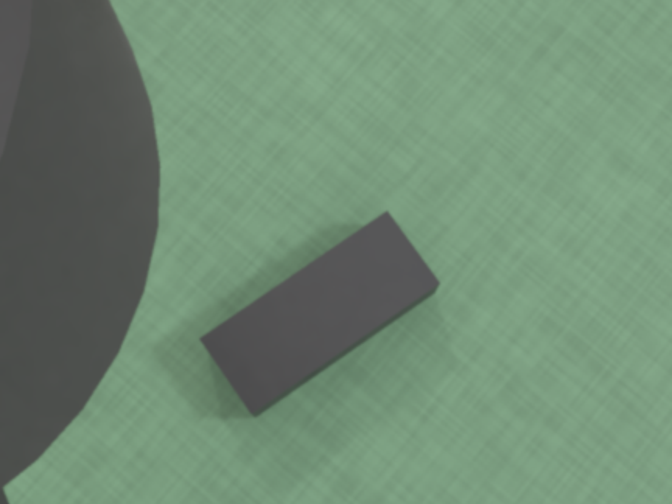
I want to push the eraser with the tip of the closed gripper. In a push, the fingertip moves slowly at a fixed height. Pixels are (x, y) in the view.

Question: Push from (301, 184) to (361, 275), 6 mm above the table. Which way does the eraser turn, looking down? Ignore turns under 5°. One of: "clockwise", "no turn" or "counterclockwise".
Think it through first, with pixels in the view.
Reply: In the view, it goes mostly down.
The center of mass is at (320, 315).
The push's line passes right of the center of mass.
Pushing down, right of the center of mass, turns it clockwise.
Answer: clockwise
